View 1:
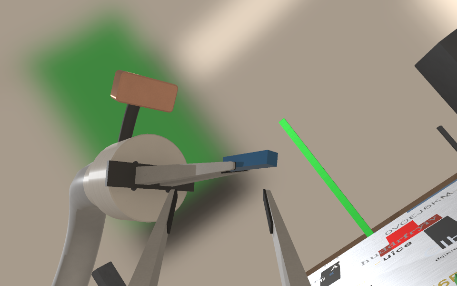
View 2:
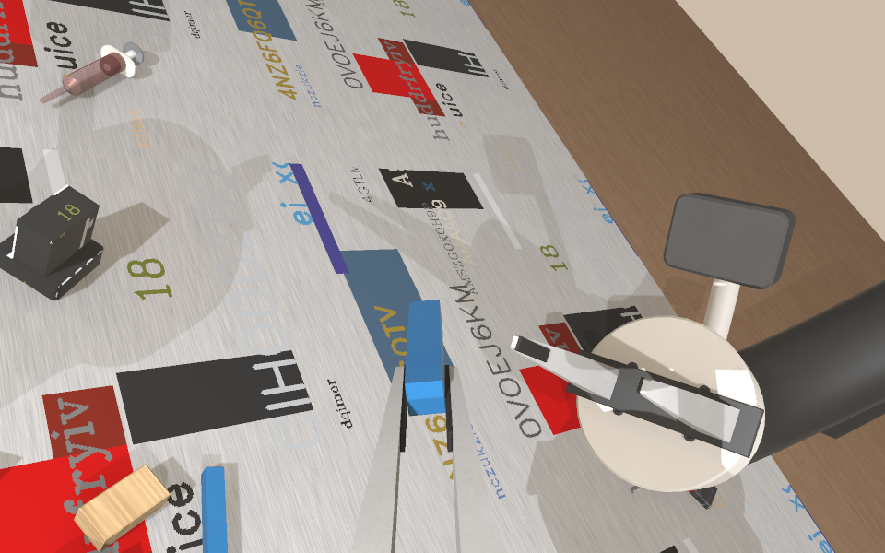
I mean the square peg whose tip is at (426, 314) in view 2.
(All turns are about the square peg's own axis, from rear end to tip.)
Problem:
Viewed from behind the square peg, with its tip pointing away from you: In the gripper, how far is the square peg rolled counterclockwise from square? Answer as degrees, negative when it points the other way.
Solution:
+6
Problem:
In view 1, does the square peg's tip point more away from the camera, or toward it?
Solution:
Toward
